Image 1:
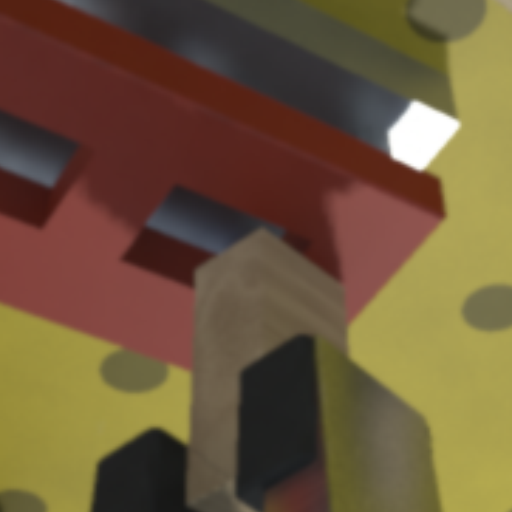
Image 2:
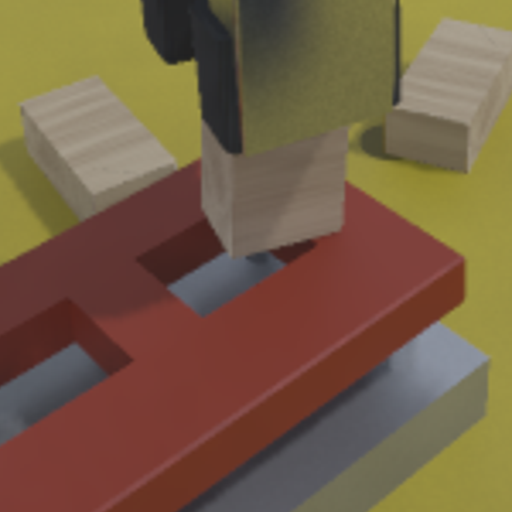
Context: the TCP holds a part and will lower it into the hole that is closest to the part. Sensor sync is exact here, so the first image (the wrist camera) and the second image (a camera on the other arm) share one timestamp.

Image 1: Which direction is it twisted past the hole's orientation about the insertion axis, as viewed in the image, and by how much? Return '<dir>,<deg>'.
clockwise,17

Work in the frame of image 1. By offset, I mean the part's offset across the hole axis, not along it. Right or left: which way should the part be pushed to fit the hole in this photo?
It should be pushed to the left.

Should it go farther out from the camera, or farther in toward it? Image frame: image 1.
Farther in toward the camera, 3 mm.

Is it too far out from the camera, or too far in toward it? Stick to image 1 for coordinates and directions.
Too far out from the camera, 3 mm.

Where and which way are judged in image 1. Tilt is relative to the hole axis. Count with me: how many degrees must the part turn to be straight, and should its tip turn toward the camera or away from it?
4 degrees, away from the camera.
